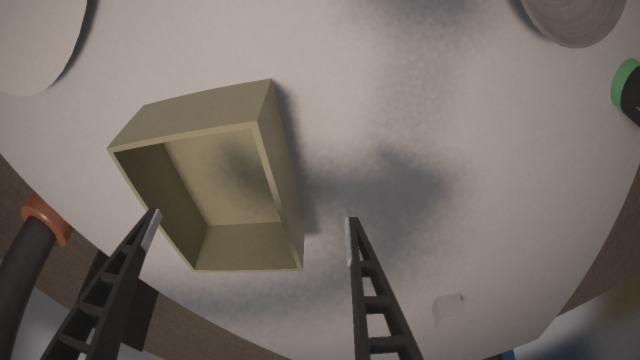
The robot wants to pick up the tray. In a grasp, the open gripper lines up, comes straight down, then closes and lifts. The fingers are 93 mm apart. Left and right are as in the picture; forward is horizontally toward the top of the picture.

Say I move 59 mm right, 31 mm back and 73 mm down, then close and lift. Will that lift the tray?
No.
